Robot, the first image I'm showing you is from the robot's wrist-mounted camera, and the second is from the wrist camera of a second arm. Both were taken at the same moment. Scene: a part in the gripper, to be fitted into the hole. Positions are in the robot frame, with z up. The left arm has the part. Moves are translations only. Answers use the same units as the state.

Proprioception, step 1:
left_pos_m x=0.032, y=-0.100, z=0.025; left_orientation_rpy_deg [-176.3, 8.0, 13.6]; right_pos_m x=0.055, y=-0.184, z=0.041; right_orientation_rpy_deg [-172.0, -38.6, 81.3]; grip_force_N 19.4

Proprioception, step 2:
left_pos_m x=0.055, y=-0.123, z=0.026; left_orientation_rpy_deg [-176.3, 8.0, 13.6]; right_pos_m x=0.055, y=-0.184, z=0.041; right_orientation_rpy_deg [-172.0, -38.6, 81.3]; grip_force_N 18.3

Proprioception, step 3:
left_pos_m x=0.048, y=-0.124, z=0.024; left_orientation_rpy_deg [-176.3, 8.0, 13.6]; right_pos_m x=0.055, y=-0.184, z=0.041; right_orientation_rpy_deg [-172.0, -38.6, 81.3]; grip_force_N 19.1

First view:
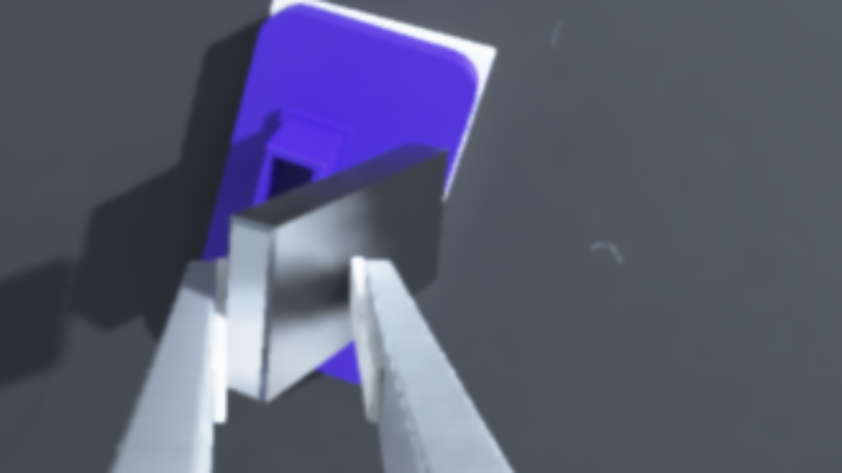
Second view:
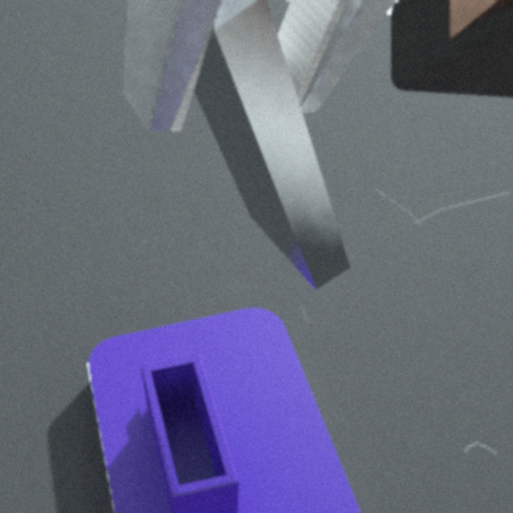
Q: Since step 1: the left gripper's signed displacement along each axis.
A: x=0.016, y=-0.024, z=-0.001
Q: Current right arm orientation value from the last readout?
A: [-172.0, -38.6, 81.3]
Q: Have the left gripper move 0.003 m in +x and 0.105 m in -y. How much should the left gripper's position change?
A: x=0.003, y=-0.105, z=0.000
